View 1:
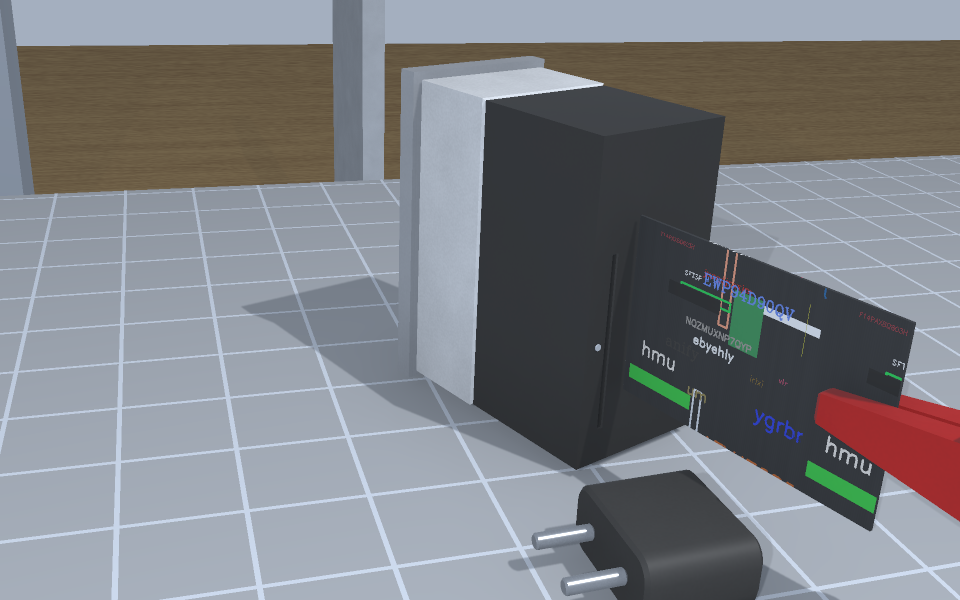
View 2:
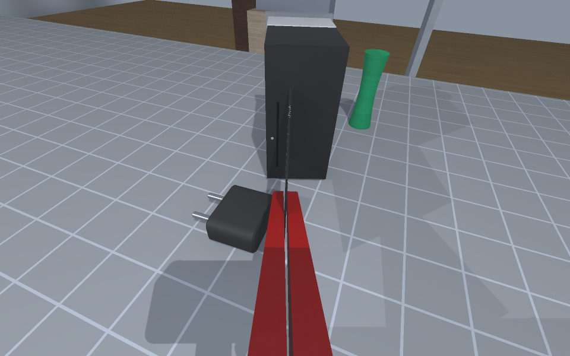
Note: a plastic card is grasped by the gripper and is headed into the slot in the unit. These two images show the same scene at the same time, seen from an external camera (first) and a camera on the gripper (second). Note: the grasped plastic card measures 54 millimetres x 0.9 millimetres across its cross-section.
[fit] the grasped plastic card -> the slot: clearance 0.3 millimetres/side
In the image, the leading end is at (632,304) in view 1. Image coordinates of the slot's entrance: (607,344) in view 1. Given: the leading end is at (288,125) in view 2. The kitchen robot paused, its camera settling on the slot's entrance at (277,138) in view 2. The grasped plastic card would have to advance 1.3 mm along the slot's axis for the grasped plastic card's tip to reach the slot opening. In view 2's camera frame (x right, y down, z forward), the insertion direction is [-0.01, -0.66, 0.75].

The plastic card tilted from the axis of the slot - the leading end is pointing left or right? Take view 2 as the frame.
Right
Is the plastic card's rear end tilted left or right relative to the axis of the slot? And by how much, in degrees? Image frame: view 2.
3° left
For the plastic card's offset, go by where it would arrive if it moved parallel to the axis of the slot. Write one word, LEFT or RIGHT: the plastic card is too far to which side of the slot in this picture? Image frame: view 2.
RIGHT
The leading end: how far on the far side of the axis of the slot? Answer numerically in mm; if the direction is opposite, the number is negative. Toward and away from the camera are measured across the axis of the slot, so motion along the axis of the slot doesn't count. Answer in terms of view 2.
-11
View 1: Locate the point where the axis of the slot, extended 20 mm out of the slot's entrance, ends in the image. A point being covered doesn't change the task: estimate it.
(658,369)
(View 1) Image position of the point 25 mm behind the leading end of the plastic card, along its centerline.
(695,335)
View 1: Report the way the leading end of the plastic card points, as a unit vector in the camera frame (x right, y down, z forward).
[-0.59, -0.33, 0.74]
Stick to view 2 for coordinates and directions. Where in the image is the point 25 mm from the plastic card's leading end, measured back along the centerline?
(287,146)
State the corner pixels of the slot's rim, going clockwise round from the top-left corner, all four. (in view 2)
(277,103), (279,103), (278,166), (276,166)
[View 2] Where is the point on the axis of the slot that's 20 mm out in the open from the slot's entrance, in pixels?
(277,154)
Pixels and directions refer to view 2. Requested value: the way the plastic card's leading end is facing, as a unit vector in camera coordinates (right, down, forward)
[0.03, -0.66, 0.75]
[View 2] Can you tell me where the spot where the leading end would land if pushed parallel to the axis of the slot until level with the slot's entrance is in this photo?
(288,124)
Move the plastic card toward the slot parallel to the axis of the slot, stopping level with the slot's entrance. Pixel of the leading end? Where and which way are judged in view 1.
(628,302)
